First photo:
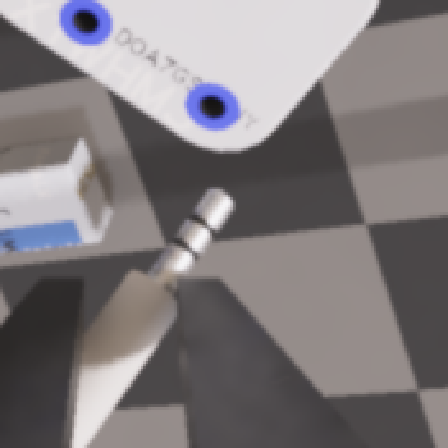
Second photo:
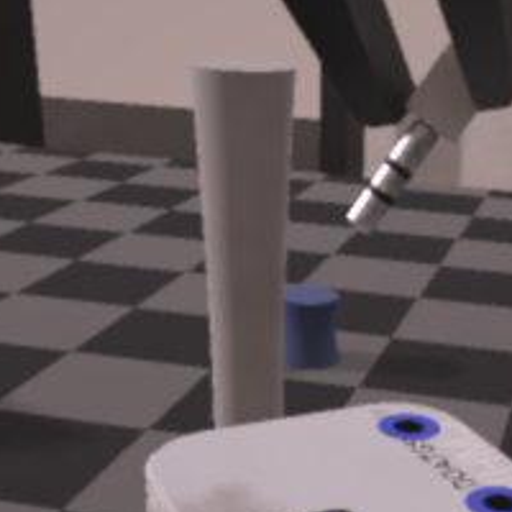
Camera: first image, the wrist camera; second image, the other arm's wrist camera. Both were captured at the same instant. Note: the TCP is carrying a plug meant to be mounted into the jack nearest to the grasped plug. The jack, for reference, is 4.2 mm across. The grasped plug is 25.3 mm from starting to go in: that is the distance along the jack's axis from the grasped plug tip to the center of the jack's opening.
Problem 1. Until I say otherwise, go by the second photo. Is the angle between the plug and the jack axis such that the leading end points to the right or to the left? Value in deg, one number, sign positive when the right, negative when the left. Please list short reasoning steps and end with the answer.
Leading end at [357, 227]
10 mm back along its center line: [408, 155]
If it were straight, that would be at [359, 139]
The difference has a component of 49.0 px to the right
At about 8.92 px/mm, that's 49.0 / 8.92 = 5.5 mm
Its back end leans asin(5.5 / 10) = 33° that way, so its leading end points to the left
Answer: -33
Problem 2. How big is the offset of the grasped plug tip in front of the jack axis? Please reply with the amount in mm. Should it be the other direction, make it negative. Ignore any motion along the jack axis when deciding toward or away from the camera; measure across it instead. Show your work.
The second photo: leading end at [357, 227], jack at [409, 426]
The first photo: leading end at [223, 196], jack at [212, 107]
Let g be the gap along the axis, d the offset away from the second photo's camera, and s the offset to the right in the second photo
s ≈ -7.2 mm
In the second photo it looks 22.6 mm out along the axis: 0.91 g + 0.41 d + 0.01 s = 22.6
In the first photo it looks 4.5 mm across the axis (right is positive): 0.7 d - 0.71 s = 4.5
Solving: g = 25.3 mm, d = -0.9 mm
Answer: 0.9
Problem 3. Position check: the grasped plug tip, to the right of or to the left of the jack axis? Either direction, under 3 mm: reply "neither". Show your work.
Leading end at [357, 227], jack at [409, 426]
Gap along the axis ≈ 25.3 mm
Pushed straight in, it lands at [351, 427]
Its miss has a component of 57.7 px to the left
Scale that way ≈ 7.96 px/mm
Offset = 57.7 / 7.96 = 7.2 mm
Answer: left
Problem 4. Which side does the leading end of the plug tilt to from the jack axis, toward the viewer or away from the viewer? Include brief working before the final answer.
If it were straight, the plug would be seen about 76° from end-on
It's seen about 84° from end-on
Its back end leans 84 - 76 = 8° away from the viewer, so its leading end points toward the viewer
Answer: toward
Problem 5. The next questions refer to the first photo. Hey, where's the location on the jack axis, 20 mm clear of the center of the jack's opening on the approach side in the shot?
[184, 193]
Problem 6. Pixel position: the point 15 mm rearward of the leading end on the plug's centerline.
[149, 299]
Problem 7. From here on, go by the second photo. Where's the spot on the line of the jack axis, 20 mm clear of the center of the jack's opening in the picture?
[417, 273]
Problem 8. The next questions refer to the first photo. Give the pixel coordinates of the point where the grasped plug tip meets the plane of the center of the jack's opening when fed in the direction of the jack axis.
[253, 84]
